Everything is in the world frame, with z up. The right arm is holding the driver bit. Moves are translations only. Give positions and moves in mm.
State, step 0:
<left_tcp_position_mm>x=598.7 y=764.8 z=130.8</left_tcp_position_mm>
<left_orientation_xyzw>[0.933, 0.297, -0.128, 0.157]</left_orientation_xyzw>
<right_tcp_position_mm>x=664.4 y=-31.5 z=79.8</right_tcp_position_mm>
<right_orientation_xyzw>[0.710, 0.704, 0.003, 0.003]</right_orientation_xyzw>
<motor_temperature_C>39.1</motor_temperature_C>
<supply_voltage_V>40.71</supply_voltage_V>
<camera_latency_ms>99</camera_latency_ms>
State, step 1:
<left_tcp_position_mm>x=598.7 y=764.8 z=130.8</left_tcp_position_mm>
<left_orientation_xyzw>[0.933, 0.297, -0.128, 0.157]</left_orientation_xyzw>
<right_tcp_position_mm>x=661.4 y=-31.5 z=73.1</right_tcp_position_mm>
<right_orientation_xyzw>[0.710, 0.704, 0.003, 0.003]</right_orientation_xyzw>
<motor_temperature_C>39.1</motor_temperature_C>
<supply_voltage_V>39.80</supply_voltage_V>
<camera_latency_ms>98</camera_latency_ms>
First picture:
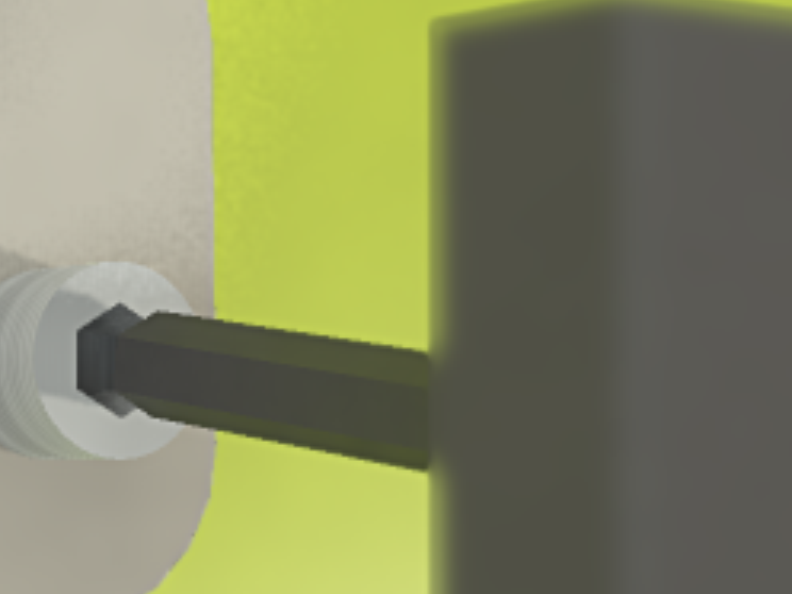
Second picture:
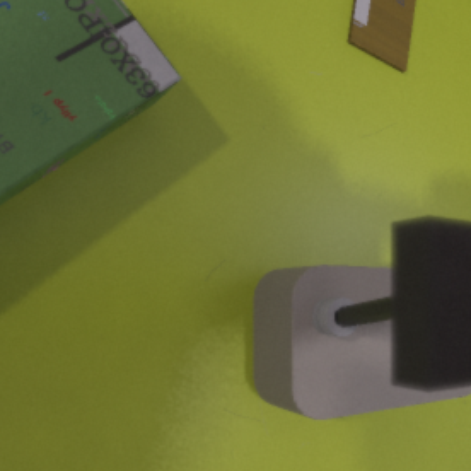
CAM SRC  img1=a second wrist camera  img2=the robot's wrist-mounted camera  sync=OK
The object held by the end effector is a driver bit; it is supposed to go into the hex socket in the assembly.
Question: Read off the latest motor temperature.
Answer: 39.1 C

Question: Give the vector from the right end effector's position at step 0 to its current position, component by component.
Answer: x=-3.0 y=0.0 z=-6.7

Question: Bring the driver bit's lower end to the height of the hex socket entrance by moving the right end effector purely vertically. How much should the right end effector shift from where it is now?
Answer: x=0.0 y=0.0 z=-1.8
